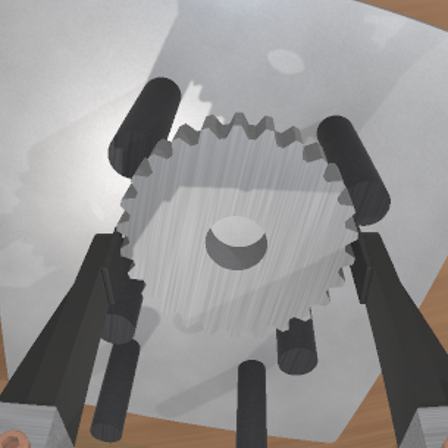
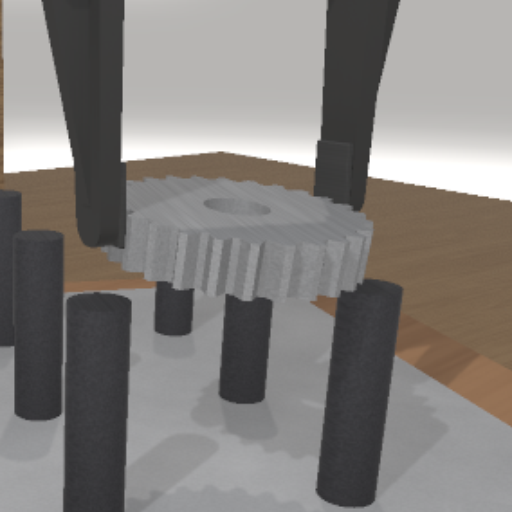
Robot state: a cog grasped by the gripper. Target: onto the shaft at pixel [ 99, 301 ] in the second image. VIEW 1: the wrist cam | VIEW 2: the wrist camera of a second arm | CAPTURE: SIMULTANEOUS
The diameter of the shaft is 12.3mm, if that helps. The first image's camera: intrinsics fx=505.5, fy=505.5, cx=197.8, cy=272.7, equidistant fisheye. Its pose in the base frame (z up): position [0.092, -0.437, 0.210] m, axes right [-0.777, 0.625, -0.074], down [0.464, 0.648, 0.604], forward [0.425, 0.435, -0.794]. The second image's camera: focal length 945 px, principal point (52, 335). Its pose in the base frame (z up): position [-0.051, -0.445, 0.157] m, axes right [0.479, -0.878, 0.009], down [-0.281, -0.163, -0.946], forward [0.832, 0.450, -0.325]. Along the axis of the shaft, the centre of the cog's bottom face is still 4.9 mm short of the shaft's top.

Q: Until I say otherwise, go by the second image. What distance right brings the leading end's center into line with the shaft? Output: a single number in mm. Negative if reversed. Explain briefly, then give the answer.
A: Leading end at (229, 257), shaft at (99, 301)
Gap along the axis ≈ 4.9 mm
Pushed straight on, it lands at (227, 280)
Its miss has a component of 127.4 px right
Scale that way ≈ 5.16 px/mm
Offset = 127.4 / 5.16 = 24.7 mm
So: -24.7
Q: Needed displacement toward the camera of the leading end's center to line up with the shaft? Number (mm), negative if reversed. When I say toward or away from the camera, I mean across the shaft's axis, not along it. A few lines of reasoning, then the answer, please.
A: The second image: leading end at (229, 257), shaft at (99, 301)
The first image: leading end at (238, 222), shaft at (366, 204)
Let g be the gap along the axis, d the offset away from the second image's camera, and s the offset to the right in the second image
s ≈ 24.7 mm
In the second image it looks 9.6 mm out along the axis: 0.96 g + 0.29 d - 0.02 s = 9.6
In the first image it looks -28.6 mm across the axis (right is positive): -0.86 d - 0.51 s = -28.6
Solving: g = 4.9 mm, d = 18.6 mm
So: 18.6
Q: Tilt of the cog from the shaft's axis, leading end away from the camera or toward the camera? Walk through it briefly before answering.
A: Leading end at (229, 257)
10 mm back along its center line: (236, 208)
If it were straight, that would be at (233, 207)
The difference has a component of 0.5 px toward the camera
At about 1.03 px/mm, that's 0.5 / 1.03 = 0.5 mm
Its tail end leans asin(0.5 / 10) = 3° that way, so its leading end points away from the camera
So: away
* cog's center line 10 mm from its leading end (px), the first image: (236, 243)
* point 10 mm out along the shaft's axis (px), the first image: (375, 226)
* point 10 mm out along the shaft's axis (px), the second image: (100, 249)
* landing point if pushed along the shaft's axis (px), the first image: (238, 211)
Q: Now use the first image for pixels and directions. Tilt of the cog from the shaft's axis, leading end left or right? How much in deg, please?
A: right, 1°
